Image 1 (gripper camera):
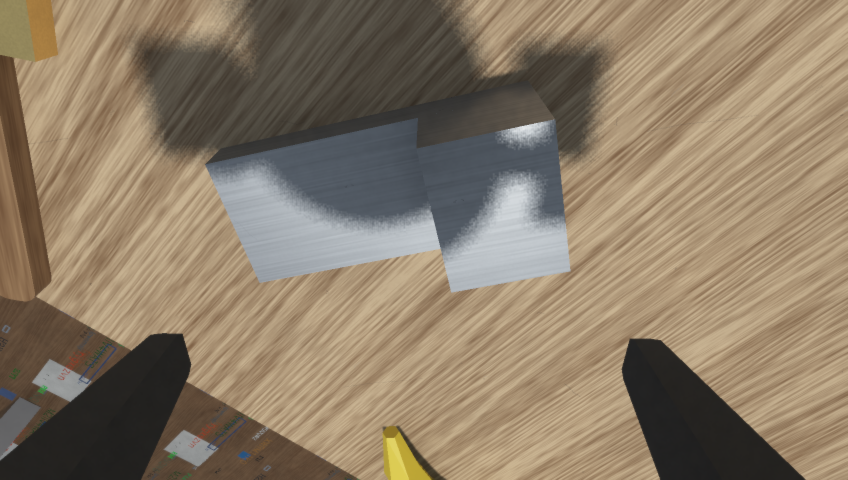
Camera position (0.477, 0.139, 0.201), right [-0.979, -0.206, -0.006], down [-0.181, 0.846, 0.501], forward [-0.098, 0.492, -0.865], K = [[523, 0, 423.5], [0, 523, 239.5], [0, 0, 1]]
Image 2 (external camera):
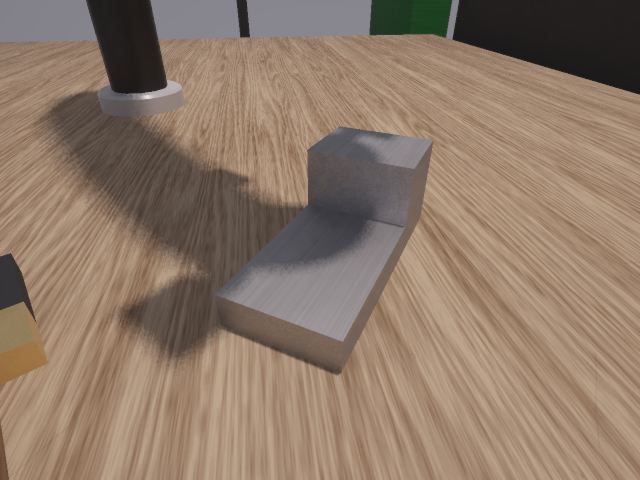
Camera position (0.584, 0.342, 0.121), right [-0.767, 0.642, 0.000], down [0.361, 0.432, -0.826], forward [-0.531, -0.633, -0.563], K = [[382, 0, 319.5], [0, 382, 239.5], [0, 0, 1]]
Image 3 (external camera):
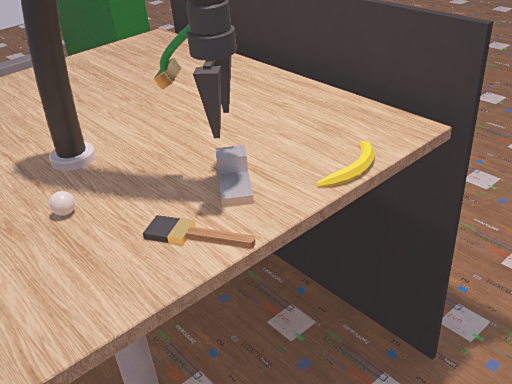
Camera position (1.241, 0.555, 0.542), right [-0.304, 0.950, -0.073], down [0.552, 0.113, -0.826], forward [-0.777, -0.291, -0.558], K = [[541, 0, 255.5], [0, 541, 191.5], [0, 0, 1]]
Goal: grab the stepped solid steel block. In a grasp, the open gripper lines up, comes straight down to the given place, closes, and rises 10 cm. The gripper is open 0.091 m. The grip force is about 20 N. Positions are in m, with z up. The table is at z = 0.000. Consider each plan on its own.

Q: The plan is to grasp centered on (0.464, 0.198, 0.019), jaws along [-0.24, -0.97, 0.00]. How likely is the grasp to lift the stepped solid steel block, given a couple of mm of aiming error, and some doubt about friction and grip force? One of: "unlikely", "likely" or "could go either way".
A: unlikely

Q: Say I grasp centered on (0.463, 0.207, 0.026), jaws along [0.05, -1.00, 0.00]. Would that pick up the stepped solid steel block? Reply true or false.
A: false

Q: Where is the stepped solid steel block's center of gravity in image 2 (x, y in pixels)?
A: (351, 217)
